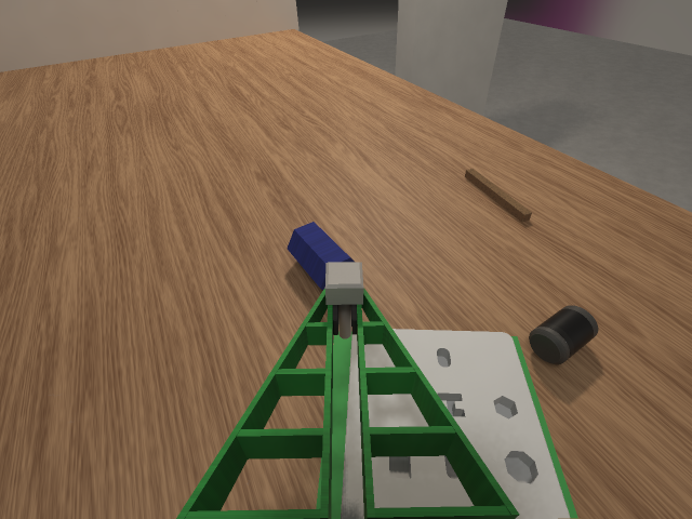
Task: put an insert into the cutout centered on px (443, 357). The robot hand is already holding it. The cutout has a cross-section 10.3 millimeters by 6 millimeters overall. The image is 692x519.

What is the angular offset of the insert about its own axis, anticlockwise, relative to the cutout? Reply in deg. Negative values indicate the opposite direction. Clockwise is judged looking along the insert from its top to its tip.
4
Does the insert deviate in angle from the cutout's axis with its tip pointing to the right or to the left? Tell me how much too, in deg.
left, 2 degrees
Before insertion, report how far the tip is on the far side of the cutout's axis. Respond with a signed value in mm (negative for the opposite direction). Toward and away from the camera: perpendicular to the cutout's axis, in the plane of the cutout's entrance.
-15.3
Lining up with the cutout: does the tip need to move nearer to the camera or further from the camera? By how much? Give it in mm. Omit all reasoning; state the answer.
further, 15.3 mm
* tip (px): x=345, y=329
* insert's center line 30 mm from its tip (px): x=344, y=275
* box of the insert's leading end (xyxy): [339, 320, 351, 338]
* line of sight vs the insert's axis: 37 degrees
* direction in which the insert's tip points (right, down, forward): [0.01, 0.74, 0.67]
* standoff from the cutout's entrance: 32.5 mm
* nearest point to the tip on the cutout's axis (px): x=455, y=312
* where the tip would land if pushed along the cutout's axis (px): x=347, y=372
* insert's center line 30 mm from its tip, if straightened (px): x=341, y=275
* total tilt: 2 degrees
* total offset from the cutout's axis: 45.4 mm
